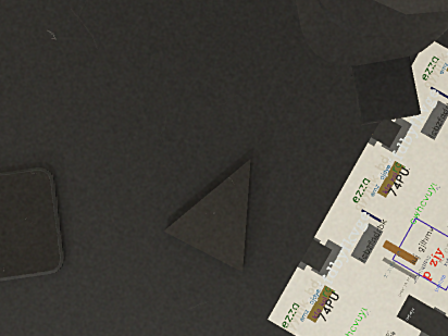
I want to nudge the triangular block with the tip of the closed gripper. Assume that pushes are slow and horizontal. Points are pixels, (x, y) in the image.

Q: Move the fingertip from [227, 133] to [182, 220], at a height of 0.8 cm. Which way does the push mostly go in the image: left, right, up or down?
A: down

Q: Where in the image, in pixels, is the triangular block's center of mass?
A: [219, 220]

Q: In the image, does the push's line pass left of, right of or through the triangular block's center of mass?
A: Left of it

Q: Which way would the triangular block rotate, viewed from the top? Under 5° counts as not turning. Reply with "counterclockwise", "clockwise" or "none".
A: counterclockwise
